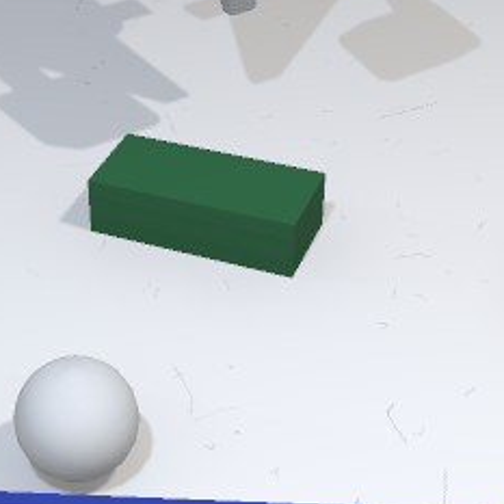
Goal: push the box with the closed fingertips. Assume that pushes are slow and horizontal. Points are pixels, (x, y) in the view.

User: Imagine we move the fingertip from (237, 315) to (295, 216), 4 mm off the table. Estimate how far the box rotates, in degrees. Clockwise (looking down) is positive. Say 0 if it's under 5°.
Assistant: -45
